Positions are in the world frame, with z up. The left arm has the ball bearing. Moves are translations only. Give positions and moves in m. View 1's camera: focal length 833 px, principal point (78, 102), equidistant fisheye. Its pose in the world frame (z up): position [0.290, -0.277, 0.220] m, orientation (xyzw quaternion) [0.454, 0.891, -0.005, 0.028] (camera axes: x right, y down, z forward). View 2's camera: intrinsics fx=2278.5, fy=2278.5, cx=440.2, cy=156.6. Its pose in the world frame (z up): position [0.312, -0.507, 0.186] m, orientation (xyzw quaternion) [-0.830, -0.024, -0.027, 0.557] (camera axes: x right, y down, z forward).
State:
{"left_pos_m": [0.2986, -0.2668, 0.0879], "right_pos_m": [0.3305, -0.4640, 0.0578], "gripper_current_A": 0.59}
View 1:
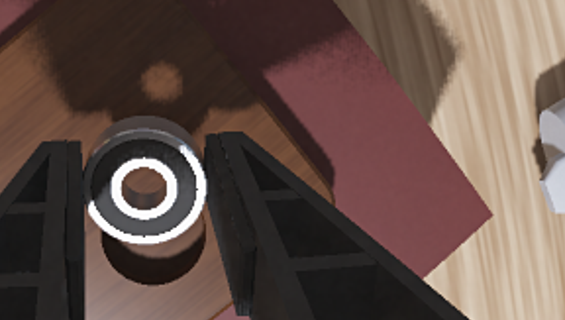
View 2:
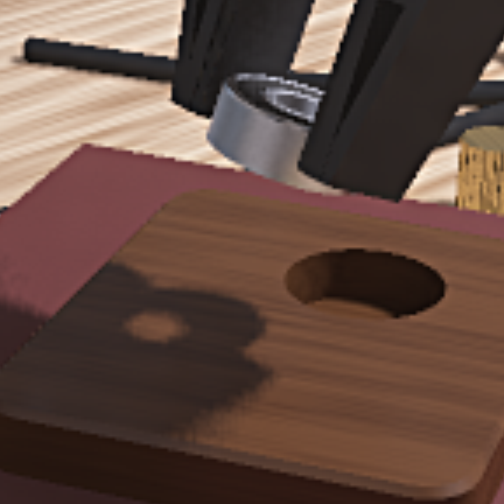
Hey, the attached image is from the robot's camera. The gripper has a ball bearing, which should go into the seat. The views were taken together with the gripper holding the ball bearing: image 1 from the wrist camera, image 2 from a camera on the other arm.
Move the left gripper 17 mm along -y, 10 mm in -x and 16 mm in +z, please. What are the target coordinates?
[0.2886, -0.2838, 0.1039]
